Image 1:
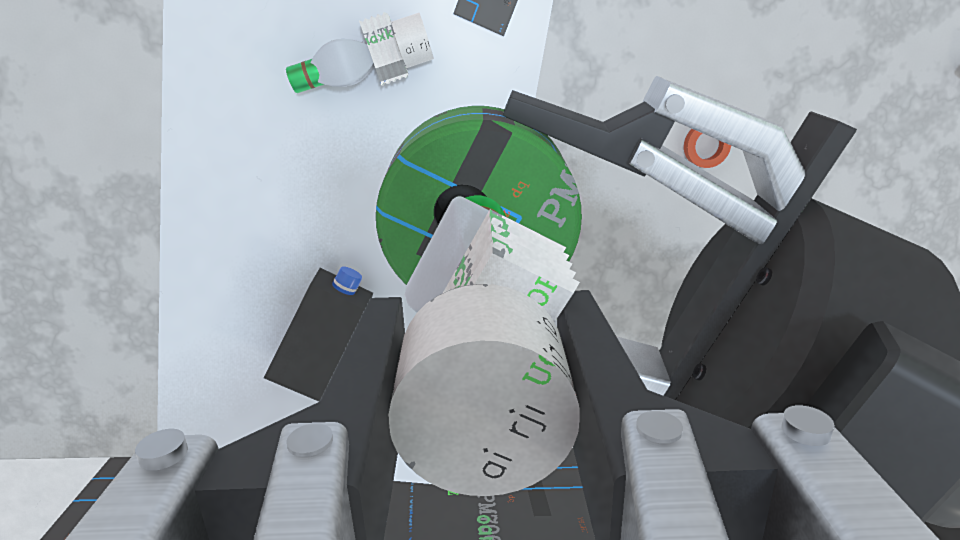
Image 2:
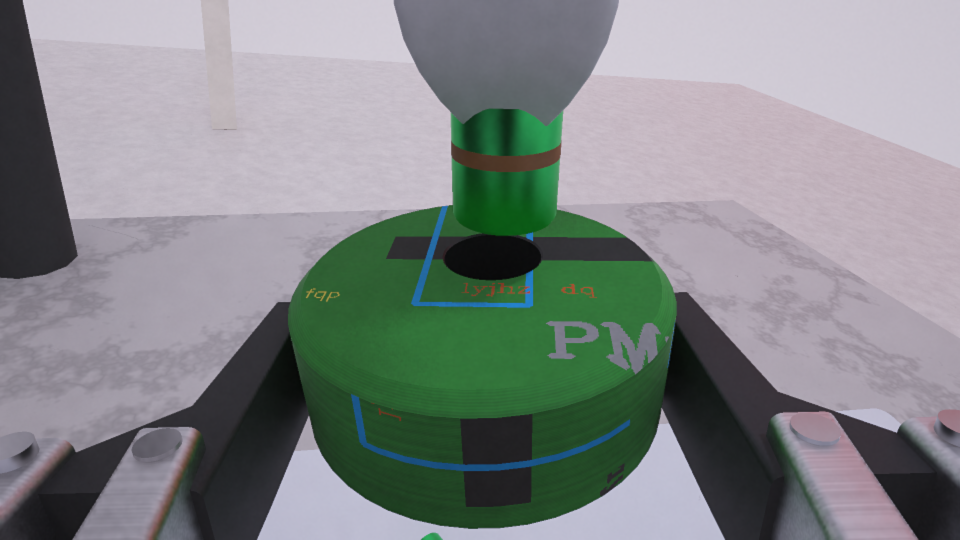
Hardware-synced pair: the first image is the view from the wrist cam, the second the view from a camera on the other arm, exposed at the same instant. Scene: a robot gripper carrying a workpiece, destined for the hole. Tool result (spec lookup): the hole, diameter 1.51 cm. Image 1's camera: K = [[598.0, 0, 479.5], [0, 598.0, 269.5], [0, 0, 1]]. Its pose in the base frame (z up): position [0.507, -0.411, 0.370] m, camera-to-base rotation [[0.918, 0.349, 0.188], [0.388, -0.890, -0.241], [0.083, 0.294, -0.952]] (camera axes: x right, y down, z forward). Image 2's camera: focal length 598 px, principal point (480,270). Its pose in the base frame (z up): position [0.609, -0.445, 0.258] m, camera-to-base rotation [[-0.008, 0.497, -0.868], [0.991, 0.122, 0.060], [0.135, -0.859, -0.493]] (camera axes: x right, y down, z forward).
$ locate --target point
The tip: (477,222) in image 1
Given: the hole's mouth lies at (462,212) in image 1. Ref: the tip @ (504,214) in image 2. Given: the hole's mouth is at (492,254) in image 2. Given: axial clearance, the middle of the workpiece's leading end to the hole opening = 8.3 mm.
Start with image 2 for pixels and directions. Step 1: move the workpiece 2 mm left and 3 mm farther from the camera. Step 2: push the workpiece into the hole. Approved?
Yes. It's already straight, so go ahead.
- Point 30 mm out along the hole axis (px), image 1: (461,260)
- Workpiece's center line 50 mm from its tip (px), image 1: (480,316)
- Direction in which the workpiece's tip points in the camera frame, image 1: [-0.02, -0.41, 0.91]
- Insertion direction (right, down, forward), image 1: [-0.02, -0.44, 0.90]
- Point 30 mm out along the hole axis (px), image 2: (487,53)
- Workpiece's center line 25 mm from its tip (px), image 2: (508,29)
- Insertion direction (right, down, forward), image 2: [0.03, 0.87, 0.50]
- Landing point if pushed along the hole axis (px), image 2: (505,264)
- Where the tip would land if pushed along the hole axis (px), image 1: (476,211)
